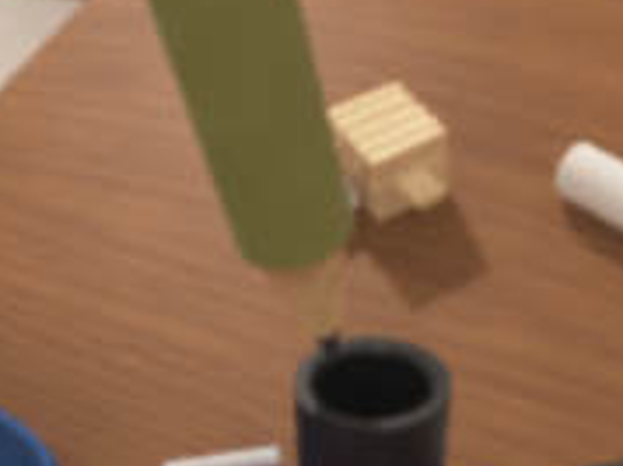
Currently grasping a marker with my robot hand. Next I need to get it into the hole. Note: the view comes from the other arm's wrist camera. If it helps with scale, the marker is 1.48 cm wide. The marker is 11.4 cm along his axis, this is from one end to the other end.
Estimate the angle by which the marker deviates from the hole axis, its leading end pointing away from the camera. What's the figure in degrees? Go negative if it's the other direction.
14
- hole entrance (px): (372, 379)
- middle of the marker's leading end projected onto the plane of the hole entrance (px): (333, 356)
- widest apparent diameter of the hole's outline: 118 px
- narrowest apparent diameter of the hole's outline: 68 px
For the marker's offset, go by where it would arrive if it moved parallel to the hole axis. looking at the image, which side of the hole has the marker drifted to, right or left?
left
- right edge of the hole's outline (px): (431, 379)
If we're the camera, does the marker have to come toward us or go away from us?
toward us
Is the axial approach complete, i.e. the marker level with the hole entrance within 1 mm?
yes
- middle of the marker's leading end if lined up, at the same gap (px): (372, 377)
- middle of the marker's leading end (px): (333, 354)
